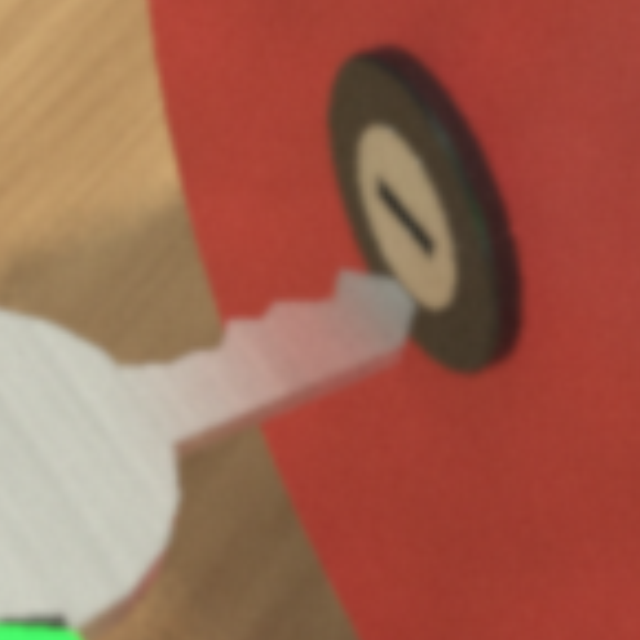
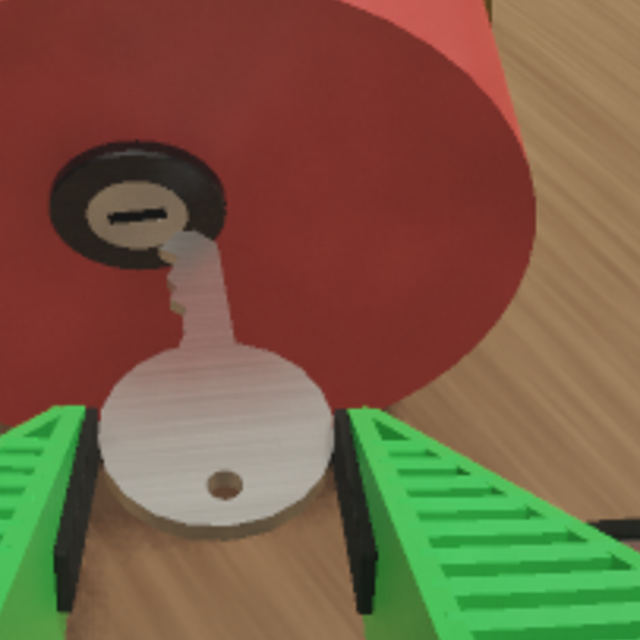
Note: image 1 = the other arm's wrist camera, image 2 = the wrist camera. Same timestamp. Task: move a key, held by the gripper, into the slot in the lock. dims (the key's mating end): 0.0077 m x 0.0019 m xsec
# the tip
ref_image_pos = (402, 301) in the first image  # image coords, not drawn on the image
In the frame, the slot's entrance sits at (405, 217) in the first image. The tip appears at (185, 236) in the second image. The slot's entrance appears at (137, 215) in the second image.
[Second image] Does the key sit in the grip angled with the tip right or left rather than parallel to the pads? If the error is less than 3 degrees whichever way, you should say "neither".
left

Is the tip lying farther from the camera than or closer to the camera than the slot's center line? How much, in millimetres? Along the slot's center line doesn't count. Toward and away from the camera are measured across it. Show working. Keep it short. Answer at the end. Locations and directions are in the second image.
The second image: tip at (185, 236), slot at (137, 215)
The first image: tip at (402, 301), slot at (405, 217)
Let g be the gap along the axis, d the offset away from the second image's camera, and s the offset to the right in the second image
s ≈ 6.6 mm
In the second image it looks 2.5 mm out along the axis: 0.75 g + 0.66 d - 0.02 s = 2.5
In the first image it looks 5.3 mm across the axis (down is positive): 0.54 d + 0.84 s = 5.3
Solving: g = 3.9 mm, d = -0.5 mm
So: closer, 0.5 mm

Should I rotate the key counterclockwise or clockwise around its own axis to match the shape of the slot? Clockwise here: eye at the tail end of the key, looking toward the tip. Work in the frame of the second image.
counterclockwise

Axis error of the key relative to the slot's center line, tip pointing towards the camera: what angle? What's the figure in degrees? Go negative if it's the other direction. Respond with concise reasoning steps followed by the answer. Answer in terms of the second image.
If it were straight, the key would be seen about 50° from end-on
It's seen about 41° from end-on
Its tail end leans 50 - 41 = 9° closer to the camera, so its tip points farther from the camera
So: -9

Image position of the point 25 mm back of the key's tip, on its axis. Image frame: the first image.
(92, 429)

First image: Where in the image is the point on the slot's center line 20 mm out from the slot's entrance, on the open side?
(153, 317)

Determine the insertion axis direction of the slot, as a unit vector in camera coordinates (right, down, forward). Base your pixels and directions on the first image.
[0.88, -0.35, 0.32]

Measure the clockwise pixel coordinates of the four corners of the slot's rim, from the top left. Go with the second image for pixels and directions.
(106, 213), (165, 207), (167, 218), (109, 224)

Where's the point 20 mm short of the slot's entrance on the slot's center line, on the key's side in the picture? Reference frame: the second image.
(133, 335)

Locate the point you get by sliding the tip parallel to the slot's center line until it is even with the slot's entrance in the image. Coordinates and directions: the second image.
(185, 213)

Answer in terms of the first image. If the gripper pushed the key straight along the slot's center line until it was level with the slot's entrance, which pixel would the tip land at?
(452, 280)
